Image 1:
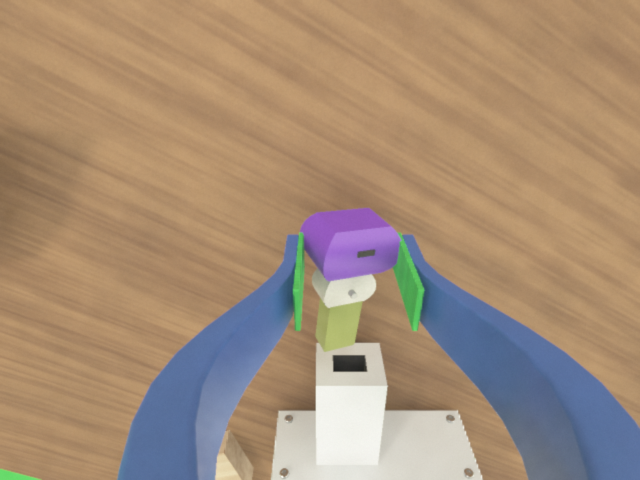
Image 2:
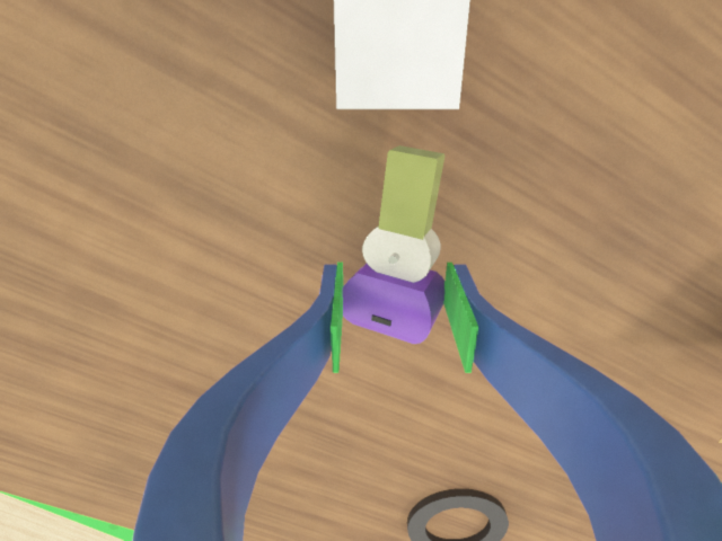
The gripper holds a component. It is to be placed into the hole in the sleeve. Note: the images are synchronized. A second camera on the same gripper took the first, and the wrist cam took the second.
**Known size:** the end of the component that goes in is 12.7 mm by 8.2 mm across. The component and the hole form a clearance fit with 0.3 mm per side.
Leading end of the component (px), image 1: (334, 341)
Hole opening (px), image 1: (349, 363)
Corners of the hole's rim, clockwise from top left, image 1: (332, 354), (365, 354), (367, 371), (333, 371)
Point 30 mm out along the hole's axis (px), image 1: (352, 302)
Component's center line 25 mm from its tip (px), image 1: (342, 288)
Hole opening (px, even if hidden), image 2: (394, 102)
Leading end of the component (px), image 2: (417, 151)
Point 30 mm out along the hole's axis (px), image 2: (390, 220)
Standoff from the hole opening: 12 mm
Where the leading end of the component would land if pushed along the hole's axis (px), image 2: (420, 102)
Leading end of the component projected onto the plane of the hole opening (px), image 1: (334, 363)
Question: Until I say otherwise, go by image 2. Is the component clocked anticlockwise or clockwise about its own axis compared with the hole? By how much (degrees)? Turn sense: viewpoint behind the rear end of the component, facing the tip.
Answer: 23° anticlockwise
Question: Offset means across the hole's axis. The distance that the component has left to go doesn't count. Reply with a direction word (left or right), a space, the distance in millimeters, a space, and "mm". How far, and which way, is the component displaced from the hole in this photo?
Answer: right 6 mm
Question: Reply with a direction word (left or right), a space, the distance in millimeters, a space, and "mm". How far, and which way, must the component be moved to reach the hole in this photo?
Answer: left 6 mm
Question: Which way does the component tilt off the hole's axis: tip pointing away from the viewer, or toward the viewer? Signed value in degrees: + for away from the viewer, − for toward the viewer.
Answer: 1
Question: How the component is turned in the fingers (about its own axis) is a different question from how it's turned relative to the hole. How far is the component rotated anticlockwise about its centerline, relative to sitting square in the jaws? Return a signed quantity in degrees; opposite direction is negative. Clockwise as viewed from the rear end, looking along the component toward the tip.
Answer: 23
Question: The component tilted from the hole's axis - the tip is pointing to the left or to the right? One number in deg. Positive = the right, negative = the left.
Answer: 6
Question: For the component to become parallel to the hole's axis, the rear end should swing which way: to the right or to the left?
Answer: Right
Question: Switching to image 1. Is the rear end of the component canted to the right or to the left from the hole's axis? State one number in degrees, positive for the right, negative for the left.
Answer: 6
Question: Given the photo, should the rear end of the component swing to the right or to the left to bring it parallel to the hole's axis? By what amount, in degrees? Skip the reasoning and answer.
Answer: 6° left
